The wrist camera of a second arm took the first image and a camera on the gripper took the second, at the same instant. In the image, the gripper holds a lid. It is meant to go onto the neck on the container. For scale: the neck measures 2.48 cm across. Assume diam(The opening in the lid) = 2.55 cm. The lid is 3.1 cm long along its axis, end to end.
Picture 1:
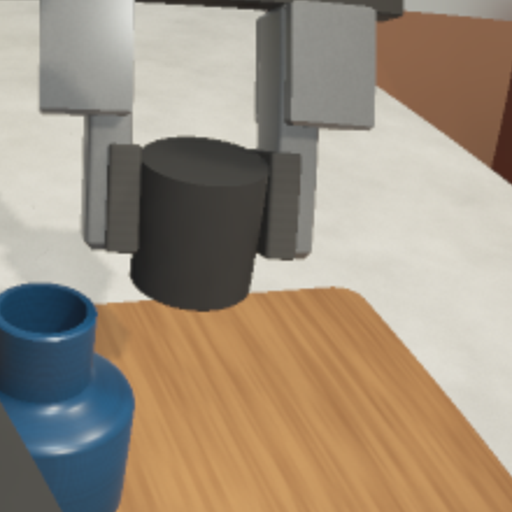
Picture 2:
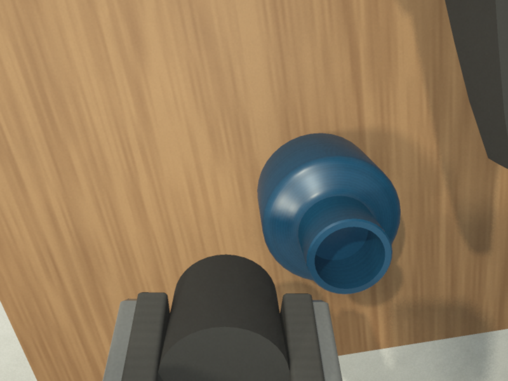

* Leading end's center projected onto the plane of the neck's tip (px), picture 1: (188, 287)
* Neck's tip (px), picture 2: (349, 258)

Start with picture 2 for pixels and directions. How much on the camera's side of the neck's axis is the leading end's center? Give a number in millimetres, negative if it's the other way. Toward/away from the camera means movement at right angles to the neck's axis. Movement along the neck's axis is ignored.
-3.2

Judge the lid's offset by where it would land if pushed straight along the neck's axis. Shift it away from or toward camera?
Toward
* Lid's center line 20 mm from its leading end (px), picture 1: (199, 203)
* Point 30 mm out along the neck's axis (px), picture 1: (48, 188)
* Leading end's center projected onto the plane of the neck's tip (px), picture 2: (225, 294)
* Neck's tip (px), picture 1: (43, 308)

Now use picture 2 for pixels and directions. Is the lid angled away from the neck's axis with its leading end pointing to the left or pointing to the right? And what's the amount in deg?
0.1 degrees right
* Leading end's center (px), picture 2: (225, 298)
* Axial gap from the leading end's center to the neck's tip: 2.1 mm
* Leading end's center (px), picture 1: (190, 279)

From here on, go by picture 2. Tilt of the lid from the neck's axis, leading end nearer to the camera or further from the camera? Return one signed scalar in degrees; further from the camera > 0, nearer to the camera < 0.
-0.3
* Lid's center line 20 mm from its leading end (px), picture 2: (224, 346)

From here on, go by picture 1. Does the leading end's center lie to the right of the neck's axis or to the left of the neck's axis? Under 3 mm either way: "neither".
Right

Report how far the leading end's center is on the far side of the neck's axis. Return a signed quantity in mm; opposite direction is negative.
16.5

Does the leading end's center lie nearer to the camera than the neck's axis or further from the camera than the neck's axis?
Further
